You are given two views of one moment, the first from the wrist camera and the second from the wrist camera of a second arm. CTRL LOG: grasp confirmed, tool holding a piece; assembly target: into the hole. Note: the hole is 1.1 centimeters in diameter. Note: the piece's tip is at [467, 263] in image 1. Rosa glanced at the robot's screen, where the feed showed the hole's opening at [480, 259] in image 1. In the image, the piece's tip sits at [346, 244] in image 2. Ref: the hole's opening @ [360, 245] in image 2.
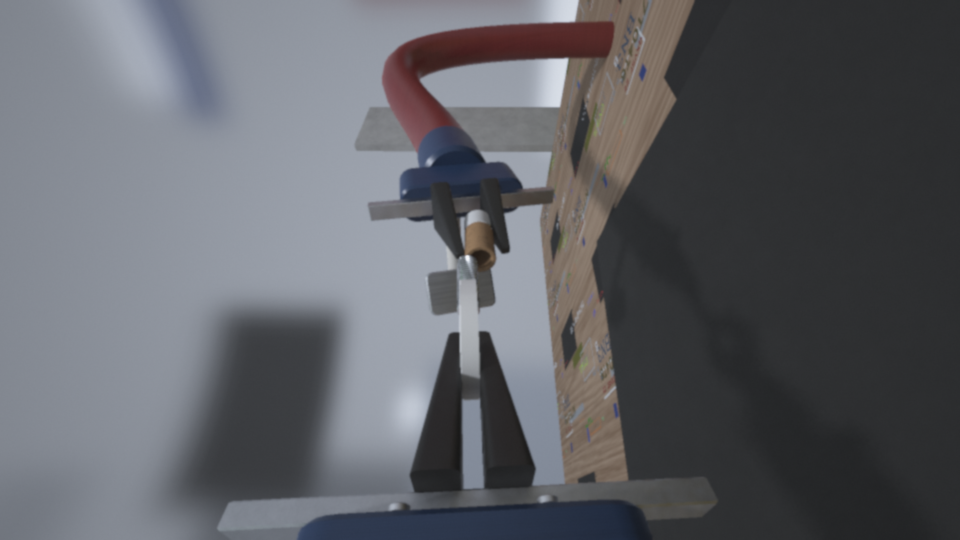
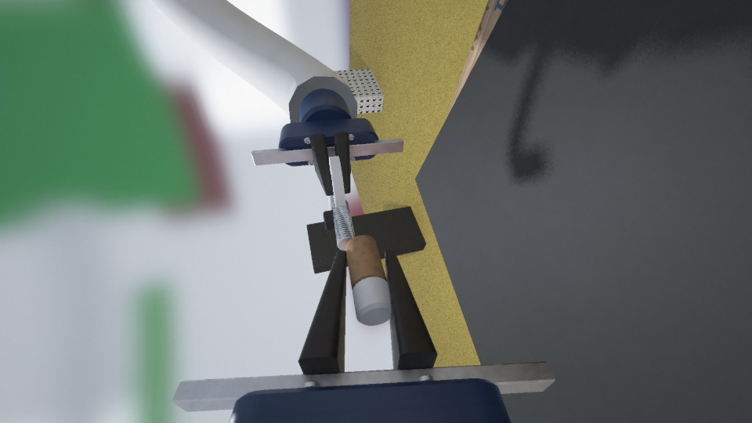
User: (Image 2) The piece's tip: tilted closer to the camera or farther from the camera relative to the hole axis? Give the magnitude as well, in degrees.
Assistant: 0 deg
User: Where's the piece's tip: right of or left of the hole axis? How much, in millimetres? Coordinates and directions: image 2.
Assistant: left, 6.8 mm
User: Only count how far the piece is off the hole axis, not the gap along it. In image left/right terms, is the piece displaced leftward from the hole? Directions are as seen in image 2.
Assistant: Yes
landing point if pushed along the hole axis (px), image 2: [347, 248]
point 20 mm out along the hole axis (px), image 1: [482, 285]
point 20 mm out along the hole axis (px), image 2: [355, 220]
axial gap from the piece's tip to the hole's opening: 2.6 mm
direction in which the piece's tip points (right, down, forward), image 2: [0.20, 0.62, -0.75]
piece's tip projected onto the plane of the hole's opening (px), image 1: [467, 259]
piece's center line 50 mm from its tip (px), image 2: [337, 189]
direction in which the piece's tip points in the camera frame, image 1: [-0.05, -0.61, 0.79]
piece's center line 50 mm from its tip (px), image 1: [469, 341]
